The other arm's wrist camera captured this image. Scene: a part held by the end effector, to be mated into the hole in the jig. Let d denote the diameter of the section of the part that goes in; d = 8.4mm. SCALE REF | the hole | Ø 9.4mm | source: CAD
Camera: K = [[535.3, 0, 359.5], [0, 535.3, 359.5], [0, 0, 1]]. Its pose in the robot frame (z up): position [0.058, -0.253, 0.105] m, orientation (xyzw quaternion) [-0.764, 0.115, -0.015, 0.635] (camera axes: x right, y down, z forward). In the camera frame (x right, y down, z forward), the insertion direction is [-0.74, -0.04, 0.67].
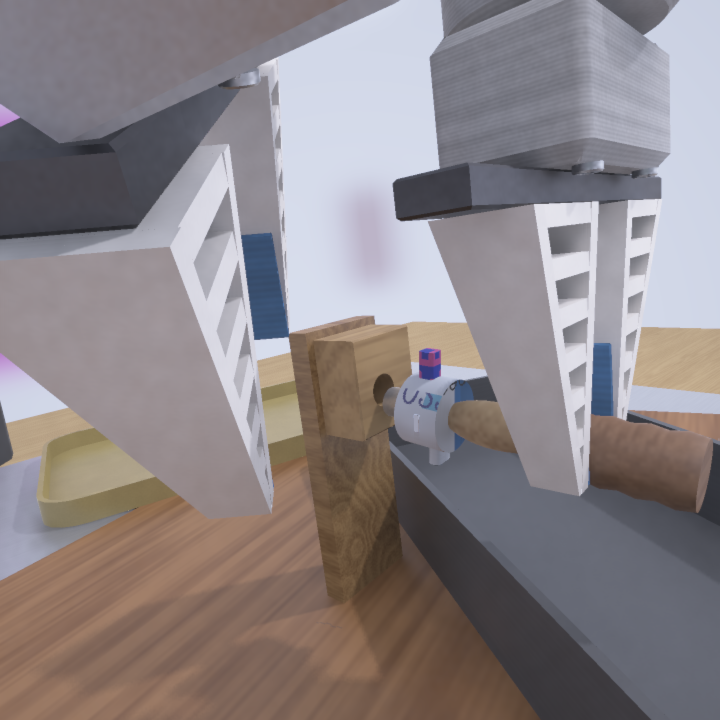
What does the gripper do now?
Swing the part's rear end 6 deg toward the top of the picture and 2 deg nearer to the camera, pivoting on its tip. Move the part 3 mm toward the top of the picture and 2 mm nearer to the camera. Then push it straight in.
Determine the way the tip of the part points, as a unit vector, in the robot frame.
[-0.61, 0.79, 0.11]
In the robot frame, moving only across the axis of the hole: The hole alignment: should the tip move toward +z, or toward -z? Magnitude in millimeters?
+z, 4 mm
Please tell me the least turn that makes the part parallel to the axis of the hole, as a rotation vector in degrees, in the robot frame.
[-5, -4, 0]
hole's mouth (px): (383, 389)
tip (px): (391, 400)
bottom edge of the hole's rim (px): (382, 406)
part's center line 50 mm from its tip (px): (567, 443)
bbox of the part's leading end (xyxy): [382, 387, 399, 414]
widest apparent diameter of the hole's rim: 33 px
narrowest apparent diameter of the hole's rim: 21 px
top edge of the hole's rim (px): (385, 373)
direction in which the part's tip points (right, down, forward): [-0.76, -0.14, 0.64]
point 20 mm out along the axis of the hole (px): (443, 395)
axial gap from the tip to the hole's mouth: 1 mm
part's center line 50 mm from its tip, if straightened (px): (567, 421)
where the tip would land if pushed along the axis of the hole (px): (388, 400)
